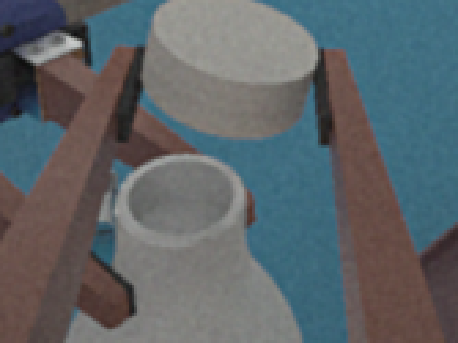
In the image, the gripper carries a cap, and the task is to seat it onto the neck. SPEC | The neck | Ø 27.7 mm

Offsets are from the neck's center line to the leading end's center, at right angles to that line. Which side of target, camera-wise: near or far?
Near.
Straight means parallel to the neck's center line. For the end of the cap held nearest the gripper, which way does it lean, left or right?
right
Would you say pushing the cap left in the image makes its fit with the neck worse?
No
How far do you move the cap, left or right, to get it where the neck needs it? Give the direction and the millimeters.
8.7 mm left
